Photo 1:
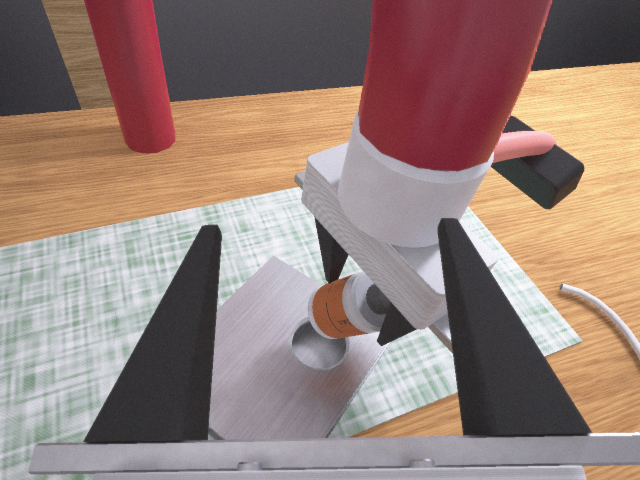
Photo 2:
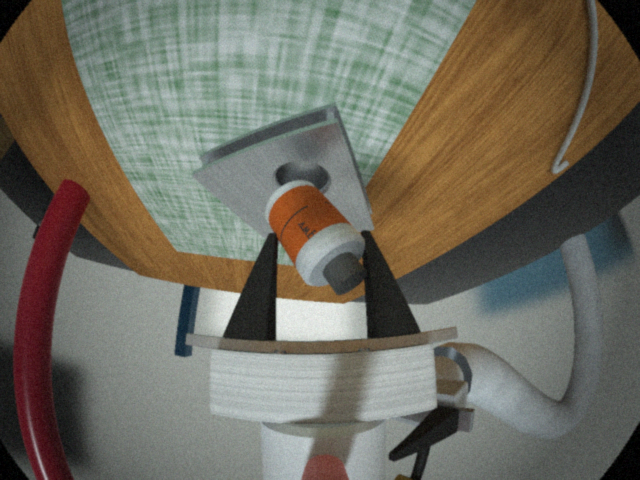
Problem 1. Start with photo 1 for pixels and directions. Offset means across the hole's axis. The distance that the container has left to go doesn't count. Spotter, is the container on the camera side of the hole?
No
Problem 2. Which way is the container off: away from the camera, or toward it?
away
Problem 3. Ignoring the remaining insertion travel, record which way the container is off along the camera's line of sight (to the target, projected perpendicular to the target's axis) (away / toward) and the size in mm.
Away, 9.4 mm
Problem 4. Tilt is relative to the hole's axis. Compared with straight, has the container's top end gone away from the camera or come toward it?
Toward
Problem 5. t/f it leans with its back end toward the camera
true
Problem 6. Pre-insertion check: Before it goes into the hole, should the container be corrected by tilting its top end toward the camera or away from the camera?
Its top end should be tilted 16° away from the camera.
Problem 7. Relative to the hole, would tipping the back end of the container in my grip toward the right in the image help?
No
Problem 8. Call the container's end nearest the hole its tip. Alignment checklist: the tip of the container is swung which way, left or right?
left
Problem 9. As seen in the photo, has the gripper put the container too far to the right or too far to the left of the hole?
It has put it too far to the right.
